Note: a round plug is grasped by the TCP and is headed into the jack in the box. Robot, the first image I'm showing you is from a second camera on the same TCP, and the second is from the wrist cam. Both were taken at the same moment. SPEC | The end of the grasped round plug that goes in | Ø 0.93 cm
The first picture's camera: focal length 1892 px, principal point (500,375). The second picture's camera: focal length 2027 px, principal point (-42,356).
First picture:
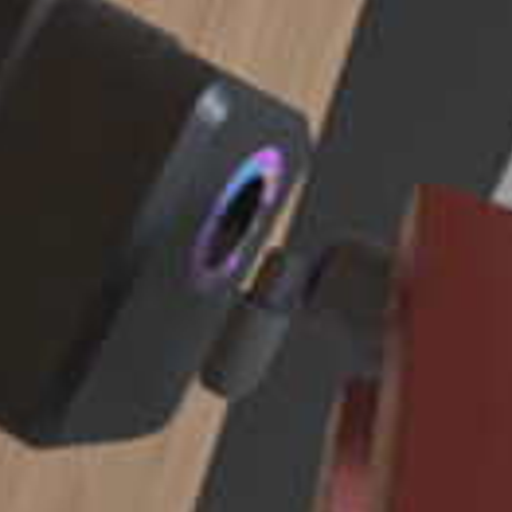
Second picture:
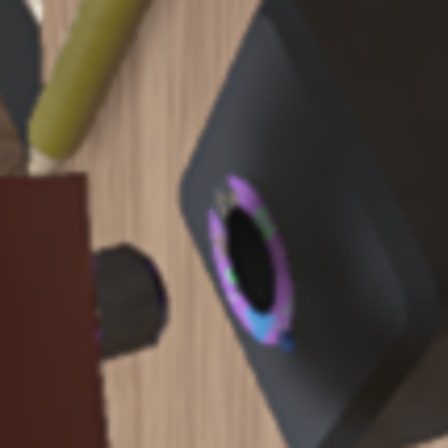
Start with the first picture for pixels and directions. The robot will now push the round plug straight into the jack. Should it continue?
Yes. It's lined up and straight, so slide it straight in.
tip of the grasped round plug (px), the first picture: (321,270)
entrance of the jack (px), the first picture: (235,221)
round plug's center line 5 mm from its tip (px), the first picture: (368,296)
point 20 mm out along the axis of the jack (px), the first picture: (425,326)
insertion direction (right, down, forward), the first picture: [-0.87, -0.48, 0.14]
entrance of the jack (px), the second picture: (250,261)
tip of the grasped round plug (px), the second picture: (153,290)
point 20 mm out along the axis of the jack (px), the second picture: (35,323)
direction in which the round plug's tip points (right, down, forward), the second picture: [0.93, -0.27, 0.24]
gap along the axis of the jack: 9.2 mm
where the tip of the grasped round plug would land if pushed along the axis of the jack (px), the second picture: (251,262)
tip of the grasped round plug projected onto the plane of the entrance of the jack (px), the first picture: (234,221)
